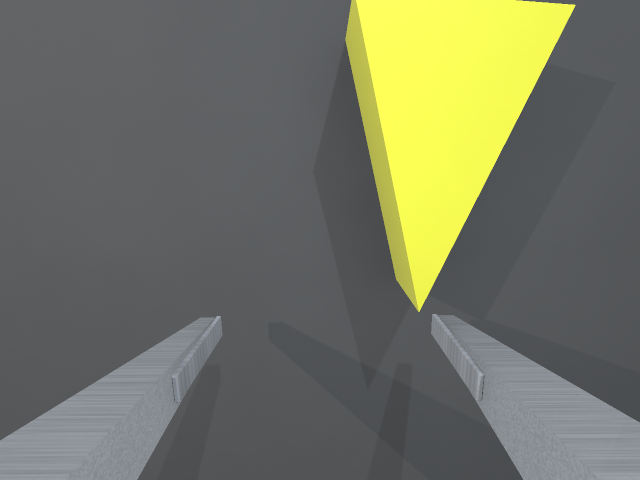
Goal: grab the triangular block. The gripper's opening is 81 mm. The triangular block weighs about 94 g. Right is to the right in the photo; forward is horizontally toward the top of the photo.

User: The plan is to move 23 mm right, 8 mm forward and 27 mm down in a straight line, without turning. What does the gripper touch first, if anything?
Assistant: The table
